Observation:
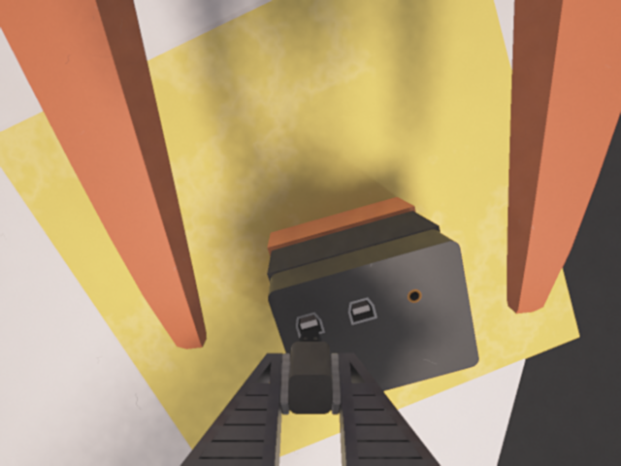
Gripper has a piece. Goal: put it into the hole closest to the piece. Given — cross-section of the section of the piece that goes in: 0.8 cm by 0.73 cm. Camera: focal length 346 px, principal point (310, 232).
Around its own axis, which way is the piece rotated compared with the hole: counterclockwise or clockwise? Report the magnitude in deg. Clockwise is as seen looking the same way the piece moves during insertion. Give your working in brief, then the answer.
Across its tip, its midline runs from (299, 339) to (321, 339)
Matched to the hole, that would run from (299, 342) to (321, 336)
So it's rolled about 16° clockwise
Answer: 16° clockwise
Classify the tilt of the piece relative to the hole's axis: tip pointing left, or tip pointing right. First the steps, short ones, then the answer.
Tip at (310, 339)
20 mm back along its center line: (310, 373)
If it were straight, that would be at (313, 375)
The difference has a component of 3.2 px left
At about 3.29 px/mm, that's 3.2 / 3.29 = 1.0 mm
Its tail end leans asin(1.0 / 20) = 3° that way, so its tip points right
Answer: right
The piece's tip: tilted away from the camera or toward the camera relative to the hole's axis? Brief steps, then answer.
If it were straight, the piece would be seen about 32° from end-on
It's seen about 30° from end-on
Its tail end leans 32 - 30 = 2° toward the camera, so its tip points away from the camera
Answer: away
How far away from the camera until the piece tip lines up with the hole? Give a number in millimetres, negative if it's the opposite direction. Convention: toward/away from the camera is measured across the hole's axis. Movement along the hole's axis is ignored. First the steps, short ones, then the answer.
Tip at (310, 339), hole at (309, 325)
Gap along the axis ≈ 10.0 mm
Pushed straight in, it lands at (309, 325)
Its miss has a component of 0.0 px away from the camera
Scale that way ≈ 2.31 px/mm
Offset = 0.0 / 2.31 = 0.0 mm
Answer: 0.0
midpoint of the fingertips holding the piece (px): (310, 359)
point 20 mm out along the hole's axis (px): (312, 356)
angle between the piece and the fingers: 32°
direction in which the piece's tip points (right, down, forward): [0.00, -0.22, 0.98]
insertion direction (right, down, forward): [-0.05, -0.25, 0.97]
